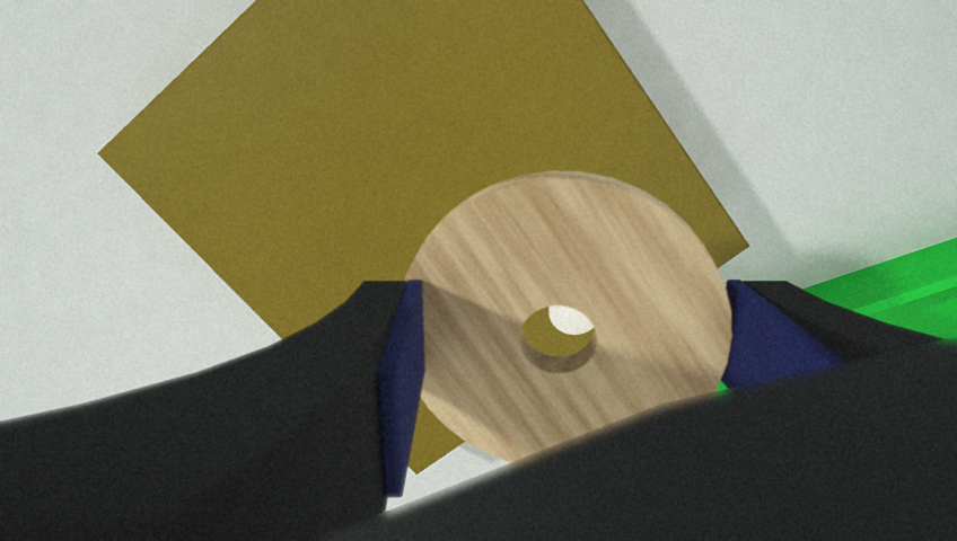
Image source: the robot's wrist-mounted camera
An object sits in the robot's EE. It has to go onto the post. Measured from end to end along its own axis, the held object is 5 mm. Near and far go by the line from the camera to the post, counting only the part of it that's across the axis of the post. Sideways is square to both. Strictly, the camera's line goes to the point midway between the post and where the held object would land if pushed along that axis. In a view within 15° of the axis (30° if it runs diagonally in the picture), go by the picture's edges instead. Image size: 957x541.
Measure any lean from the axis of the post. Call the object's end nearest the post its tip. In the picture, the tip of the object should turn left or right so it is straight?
left
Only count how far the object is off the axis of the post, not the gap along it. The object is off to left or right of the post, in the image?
Left
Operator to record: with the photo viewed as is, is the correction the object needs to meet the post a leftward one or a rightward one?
Rightward
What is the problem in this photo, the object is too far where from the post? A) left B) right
A
